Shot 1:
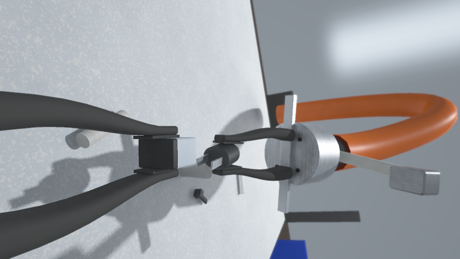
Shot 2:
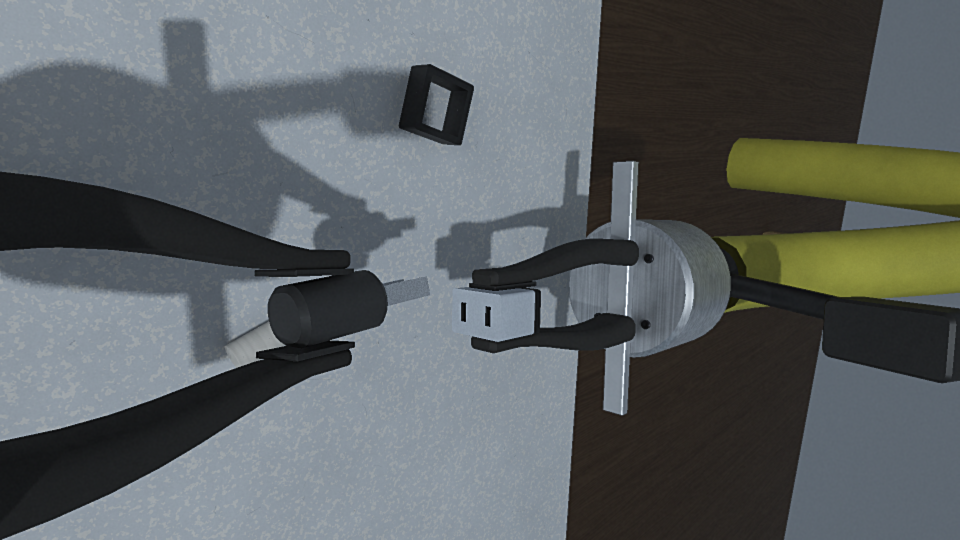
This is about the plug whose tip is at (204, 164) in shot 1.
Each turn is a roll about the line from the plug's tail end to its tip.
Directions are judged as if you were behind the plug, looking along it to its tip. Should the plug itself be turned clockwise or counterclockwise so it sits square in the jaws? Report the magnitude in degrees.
Clockwise, 5.2°
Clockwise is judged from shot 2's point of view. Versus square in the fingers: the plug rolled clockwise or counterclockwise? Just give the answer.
Counterclockwise
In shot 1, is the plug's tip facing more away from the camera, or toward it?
Toward
